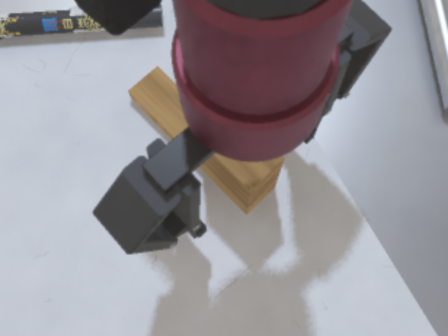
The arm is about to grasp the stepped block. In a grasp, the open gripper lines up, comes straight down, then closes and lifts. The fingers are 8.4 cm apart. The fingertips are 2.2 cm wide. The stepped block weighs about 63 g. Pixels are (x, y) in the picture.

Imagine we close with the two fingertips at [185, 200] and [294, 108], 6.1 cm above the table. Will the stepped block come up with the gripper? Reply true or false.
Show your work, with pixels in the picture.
Way in: clear.
The fingers overlap it by 0.6 cm from their tips.
Width at the pads: 2.8 cm
Once gripped, the pads press on it head-on.
Weight: about 63 g
Center of mass: [224, 152], 1.5 cm horizontally from the middle of where it's gripped
The pads can hold that.
Answer: true
